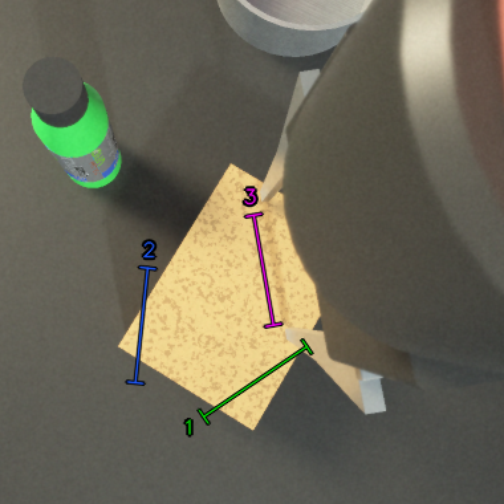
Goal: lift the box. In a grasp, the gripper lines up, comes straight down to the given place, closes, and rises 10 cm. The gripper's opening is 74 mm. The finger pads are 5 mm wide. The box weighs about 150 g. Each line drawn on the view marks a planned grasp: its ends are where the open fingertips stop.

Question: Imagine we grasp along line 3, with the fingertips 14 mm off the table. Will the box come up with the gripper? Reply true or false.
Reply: false
